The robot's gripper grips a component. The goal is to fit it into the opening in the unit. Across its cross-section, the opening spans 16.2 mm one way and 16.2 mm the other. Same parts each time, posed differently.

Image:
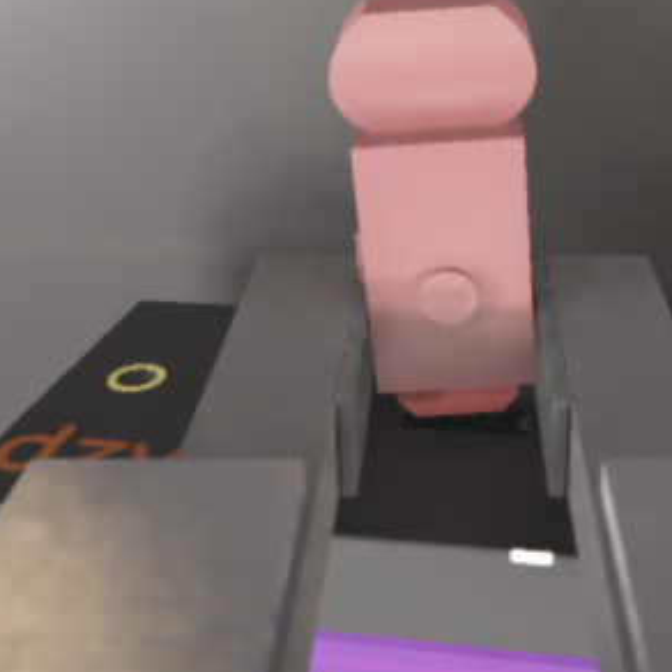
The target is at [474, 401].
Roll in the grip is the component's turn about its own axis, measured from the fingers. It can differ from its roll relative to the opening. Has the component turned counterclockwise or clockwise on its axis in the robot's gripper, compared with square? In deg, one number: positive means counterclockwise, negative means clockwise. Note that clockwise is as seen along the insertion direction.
0
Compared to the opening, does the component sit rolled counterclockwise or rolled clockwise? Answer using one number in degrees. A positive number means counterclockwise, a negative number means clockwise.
11
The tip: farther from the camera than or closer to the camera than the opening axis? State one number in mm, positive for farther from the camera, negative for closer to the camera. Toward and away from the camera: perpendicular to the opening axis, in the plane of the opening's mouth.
-4.9
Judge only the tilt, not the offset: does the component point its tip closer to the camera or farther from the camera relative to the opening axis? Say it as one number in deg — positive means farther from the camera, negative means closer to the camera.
2

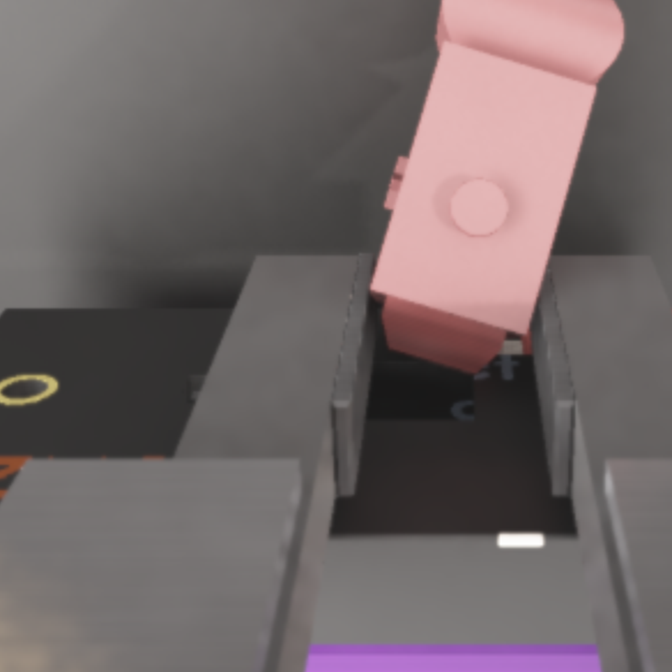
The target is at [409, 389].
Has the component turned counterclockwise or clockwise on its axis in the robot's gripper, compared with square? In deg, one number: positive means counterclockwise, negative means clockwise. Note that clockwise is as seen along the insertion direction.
4
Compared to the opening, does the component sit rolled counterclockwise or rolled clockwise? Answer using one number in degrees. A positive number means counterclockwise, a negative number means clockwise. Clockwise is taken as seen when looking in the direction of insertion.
0
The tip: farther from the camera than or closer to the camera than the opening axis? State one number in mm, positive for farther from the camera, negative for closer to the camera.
-0.6
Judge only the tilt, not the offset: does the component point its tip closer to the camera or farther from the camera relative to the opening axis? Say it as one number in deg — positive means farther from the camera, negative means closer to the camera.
-27

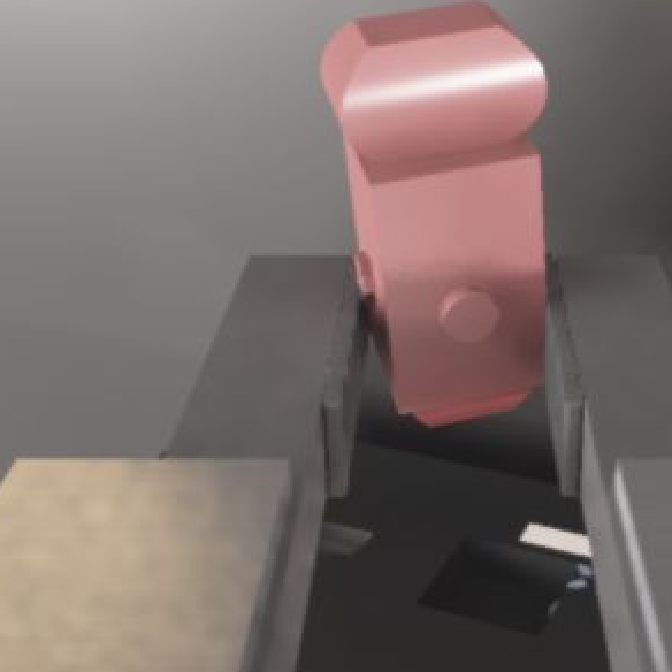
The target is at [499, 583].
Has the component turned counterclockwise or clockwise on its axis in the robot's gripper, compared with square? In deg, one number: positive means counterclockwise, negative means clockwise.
14
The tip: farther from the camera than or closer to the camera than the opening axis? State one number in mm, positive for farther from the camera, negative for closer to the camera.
11.3
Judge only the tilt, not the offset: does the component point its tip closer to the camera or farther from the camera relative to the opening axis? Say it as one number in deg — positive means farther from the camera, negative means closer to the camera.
10
